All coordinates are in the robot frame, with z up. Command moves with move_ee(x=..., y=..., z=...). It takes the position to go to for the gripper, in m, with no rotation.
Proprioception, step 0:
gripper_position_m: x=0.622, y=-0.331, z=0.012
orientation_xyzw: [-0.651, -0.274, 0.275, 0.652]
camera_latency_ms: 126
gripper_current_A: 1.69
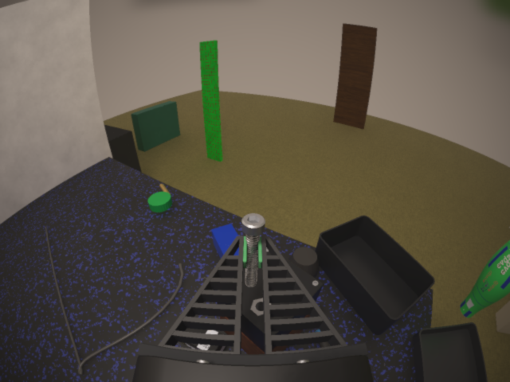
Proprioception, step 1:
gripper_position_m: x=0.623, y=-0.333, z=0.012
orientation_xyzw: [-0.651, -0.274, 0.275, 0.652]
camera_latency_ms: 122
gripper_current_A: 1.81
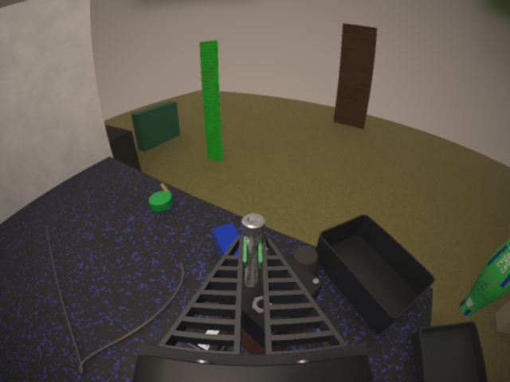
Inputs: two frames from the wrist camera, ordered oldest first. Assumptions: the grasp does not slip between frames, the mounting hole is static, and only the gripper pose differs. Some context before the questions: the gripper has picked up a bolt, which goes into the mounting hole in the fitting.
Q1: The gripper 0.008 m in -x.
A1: move_ee(x=0.615, y=-0.333, z=0.012)
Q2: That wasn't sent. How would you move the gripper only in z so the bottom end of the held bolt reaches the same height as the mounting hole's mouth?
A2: move_ee(x=0.623, y=-0.333, z=-0.014)
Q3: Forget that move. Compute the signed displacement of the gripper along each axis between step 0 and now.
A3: x=0.001, y=-0.002, z=0.000
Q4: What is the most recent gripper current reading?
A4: 1.81 A
